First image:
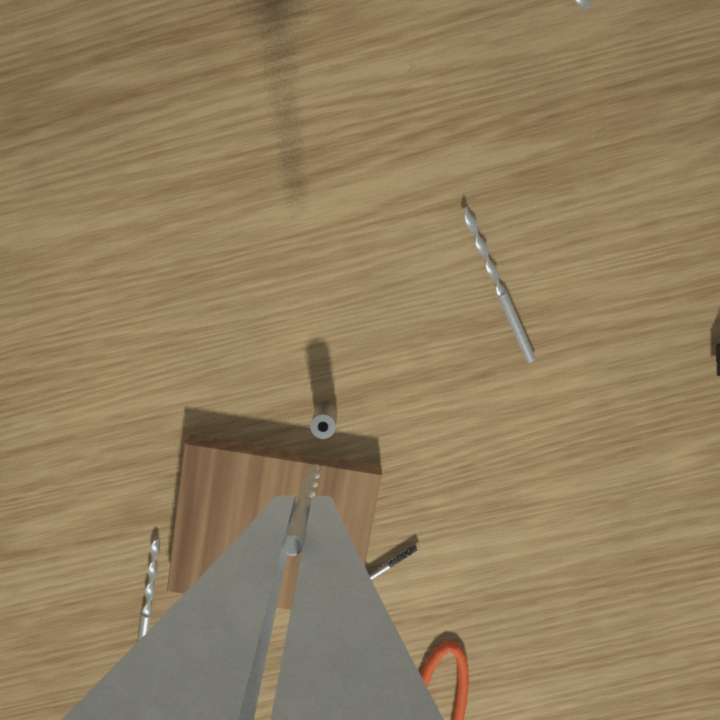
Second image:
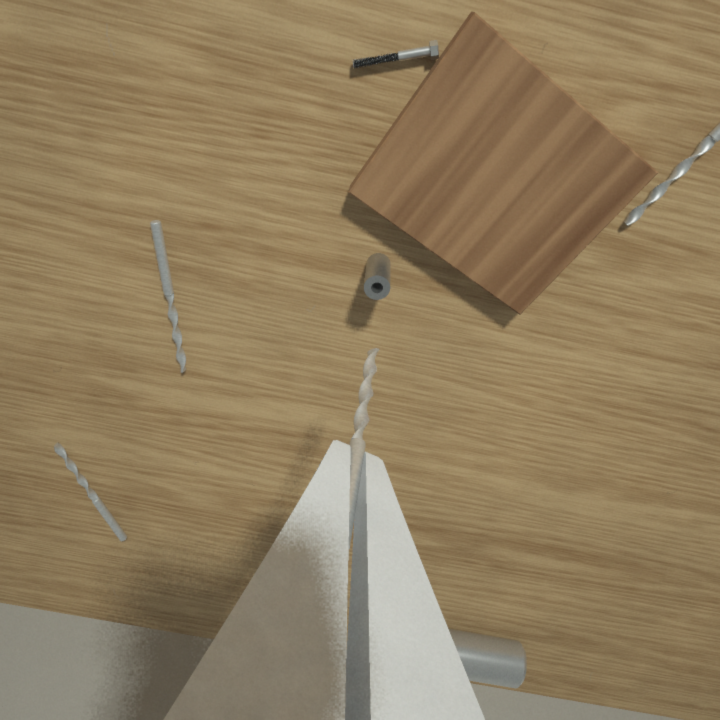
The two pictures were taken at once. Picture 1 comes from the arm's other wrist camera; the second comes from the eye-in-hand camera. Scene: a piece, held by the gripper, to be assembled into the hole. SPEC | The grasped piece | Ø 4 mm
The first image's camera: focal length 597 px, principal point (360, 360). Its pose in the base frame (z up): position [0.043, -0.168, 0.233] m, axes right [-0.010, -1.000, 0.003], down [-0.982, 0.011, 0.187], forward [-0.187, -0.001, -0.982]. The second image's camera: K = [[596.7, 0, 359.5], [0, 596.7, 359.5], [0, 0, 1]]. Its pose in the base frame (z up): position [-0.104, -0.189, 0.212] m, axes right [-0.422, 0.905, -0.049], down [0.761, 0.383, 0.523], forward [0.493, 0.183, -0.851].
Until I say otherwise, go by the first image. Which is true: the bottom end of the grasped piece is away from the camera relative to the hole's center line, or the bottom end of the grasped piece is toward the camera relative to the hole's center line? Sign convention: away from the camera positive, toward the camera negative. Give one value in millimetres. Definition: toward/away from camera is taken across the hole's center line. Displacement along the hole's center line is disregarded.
0.0
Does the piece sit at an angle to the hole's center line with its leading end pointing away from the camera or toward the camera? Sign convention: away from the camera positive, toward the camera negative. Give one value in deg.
+9
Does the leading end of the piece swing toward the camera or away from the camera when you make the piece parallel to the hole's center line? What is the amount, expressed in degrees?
toward, 9°
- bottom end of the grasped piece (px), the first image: (314, 469)
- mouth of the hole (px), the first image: (323, 426)
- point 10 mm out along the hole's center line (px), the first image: (321, 435)
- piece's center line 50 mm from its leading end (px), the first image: (299, 521)
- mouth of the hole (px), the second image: (377, 287)
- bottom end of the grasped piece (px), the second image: (373, 351)
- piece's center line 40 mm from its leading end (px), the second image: (355, 455)
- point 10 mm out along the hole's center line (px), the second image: (376, 300)
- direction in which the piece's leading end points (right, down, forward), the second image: [0.12, -0.63, 0.77]
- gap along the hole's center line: 43.5 mm
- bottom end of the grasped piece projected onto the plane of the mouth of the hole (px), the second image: (376, 287)
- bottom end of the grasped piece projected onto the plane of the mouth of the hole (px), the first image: (323, 426)
